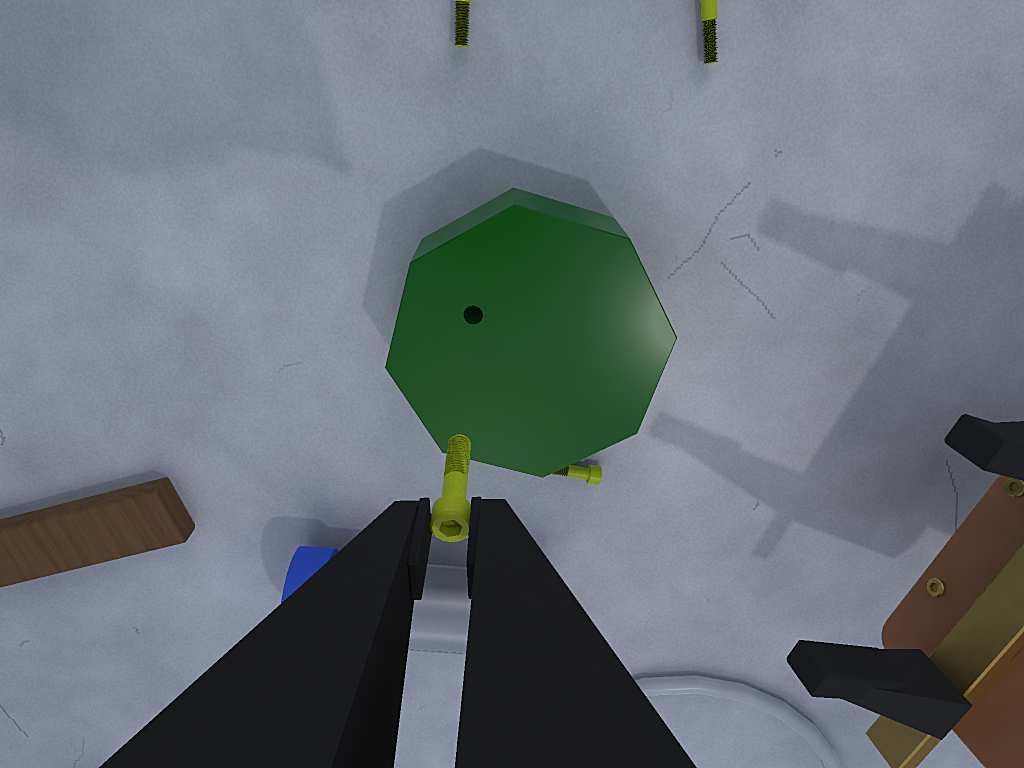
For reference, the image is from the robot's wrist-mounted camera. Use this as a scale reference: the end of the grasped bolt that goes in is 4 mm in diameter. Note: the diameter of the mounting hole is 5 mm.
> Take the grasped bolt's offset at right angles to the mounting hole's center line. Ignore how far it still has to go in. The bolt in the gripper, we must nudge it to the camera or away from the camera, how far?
To the camera, 1.5 mm.
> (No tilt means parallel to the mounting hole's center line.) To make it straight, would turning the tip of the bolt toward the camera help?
No
